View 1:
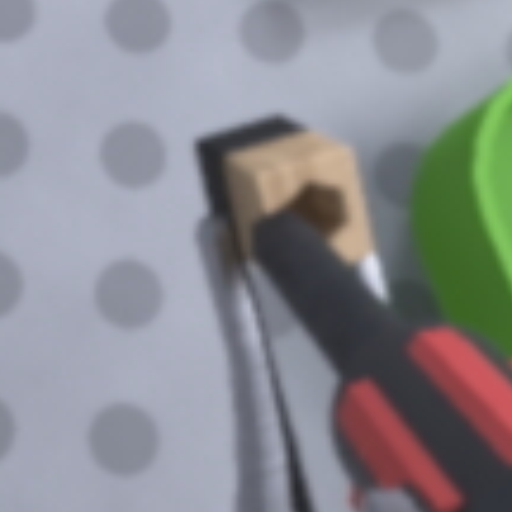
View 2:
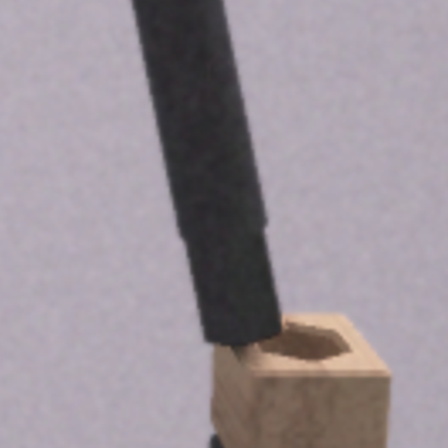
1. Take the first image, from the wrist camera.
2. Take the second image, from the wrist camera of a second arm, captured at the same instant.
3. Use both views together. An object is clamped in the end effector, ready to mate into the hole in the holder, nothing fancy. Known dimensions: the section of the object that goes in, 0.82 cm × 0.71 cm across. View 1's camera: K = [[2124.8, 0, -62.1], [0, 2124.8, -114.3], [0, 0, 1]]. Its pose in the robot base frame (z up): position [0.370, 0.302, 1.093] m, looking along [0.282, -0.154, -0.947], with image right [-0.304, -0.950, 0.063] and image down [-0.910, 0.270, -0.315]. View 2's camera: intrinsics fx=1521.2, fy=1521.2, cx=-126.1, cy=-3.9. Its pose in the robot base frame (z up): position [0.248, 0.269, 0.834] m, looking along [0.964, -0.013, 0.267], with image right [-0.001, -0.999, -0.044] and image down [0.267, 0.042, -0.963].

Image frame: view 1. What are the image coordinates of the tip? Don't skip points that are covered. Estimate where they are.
(280, 239)

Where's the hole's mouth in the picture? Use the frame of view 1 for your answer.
(315, 217)

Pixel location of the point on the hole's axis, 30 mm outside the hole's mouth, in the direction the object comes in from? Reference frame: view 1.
(425, 283)

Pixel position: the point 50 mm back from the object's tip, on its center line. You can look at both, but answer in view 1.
(359, 335)

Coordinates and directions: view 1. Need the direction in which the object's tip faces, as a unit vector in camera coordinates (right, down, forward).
[0.01, -0.02, 1.00]

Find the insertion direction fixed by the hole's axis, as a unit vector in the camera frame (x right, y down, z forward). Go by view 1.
[-0.22, -0.09, 0.97]

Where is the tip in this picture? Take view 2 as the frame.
(244, 334)

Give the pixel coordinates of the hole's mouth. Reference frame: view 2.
(299, 340)

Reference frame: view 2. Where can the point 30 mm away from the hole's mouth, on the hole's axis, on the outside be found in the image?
(314, 24)

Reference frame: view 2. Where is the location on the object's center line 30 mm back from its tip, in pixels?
(180, 17)

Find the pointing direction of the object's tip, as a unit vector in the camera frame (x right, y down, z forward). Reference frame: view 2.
[0.21, 0.98, 0.04]

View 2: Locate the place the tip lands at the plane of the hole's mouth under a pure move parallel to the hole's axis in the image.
(244, 344)

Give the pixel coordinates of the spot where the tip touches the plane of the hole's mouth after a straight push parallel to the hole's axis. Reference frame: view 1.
(276, 237)

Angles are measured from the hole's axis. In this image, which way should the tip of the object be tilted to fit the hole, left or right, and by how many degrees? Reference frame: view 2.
Left, 13 degrees

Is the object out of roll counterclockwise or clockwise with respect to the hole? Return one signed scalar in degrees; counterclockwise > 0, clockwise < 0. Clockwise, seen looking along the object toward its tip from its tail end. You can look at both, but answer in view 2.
-14

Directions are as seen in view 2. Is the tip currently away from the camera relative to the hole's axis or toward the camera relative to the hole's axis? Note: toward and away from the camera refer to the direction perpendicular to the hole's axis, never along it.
toward

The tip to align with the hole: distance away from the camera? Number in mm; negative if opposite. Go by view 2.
2.3

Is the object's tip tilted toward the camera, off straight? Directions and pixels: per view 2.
Yes.

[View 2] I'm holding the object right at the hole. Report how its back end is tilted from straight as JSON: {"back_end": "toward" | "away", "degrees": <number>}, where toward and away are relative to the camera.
{"back_end": "away", "degrees": 4}

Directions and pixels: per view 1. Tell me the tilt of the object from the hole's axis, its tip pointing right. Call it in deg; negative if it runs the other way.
13

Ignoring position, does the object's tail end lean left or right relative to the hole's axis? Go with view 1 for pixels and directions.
left
